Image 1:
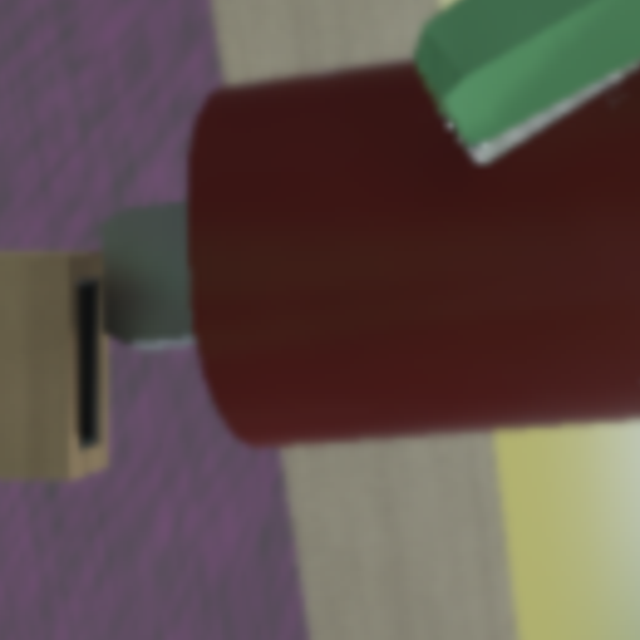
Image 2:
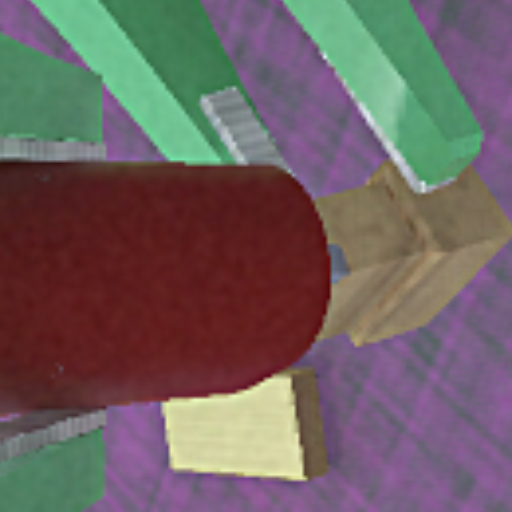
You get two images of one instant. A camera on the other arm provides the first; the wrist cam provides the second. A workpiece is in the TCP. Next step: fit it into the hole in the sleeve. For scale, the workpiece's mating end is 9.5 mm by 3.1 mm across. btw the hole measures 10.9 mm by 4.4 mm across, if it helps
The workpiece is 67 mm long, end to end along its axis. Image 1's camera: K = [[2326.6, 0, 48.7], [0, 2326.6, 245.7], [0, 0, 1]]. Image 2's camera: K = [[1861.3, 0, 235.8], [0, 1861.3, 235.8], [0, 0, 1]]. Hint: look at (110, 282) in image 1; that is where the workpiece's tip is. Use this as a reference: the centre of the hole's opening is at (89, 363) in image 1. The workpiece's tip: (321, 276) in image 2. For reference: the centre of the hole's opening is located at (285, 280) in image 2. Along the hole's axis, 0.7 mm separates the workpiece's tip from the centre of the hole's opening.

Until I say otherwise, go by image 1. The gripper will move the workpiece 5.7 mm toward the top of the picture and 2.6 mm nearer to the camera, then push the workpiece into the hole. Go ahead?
No. That move goes the wrong way. Swing the workpiece's back end 6° toward the bottom of the picture and 8° further from the camera, pivoting on its tip. Twist it 12° anticlockwise, as seen from its back end. Shift the workpiece 5.7 mm toward the bottom of the picture and 2.6 mm nearer to the camera. Then guide it straight in.
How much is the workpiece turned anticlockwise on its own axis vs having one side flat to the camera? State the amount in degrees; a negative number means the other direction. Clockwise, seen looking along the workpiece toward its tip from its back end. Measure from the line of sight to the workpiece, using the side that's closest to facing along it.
-12
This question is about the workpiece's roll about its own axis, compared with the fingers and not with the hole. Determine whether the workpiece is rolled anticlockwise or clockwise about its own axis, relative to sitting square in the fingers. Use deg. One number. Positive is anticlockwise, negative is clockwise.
+24
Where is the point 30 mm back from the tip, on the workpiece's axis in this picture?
(528, 234)
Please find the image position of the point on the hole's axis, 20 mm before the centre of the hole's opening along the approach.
(375, 368)
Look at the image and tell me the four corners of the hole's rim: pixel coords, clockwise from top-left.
(78, 285), (98, 282), (99, 438), (79, 445)
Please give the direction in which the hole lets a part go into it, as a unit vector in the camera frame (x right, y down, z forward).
[-0.94, 0.00, 0.33]
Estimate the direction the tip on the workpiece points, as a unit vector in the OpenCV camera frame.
[-0.88, 0.11, 0.46]
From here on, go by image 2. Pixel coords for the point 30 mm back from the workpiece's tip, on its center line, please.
(74, 287)
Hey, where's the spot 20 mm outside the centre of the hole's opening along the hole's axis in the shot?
(130, 325)
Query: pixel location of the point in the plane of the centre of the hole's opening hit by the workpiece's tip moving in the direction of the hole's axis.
(326, 275)
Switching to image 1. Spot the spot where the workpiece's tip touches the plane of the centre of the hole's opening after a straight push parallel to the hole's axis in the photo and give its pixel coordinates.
(101, 281)
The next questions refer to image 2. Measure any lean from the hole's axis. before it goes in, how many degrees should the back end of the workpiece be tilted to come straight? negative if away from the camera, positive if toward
-3°
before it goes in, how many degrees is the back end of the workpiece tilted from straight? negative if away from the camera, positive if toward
+3°
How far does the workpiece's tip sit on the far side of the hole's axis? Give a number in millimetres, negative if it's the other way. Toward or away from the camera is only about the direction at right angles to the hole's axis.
-6.2
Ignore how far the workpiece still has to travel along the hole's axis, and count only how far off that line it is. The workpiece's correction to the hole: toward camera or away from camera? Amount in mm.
Away from camera, 6.2 mm.
